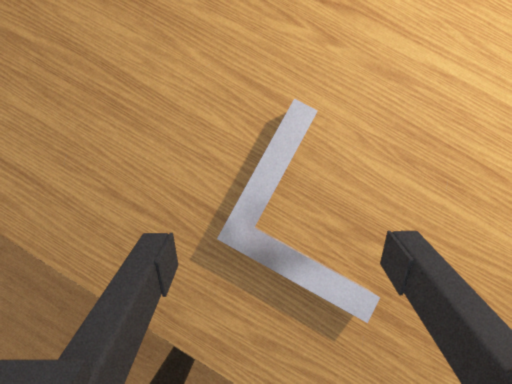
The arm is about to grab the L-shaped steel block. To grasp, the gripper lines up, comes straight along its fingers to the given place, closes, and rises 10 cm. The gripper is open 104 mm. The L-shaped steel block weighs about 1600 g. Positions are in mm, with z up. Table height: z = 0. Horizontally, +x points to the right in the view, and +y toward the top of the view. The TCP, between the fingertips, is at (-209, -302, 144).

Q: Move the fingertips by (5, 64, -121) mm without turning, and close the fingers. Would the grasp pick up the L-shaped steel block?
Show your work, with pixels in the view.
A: Open fingertips: (220, 166) and (328, 165)
Their height above the table: 23 mm
Way in: clear.
The fingers overlap it by 12 mm from their tips.
They meet a corner or a slope.
That's too steep for friction to hold.
Answer: No.

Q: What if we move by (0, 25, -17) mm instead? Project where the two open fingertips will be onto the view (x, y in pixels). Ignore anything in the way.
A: (186, 202) and (367, 200)

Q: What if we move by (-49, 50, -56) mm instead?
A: (133, 169) and (276, 167)
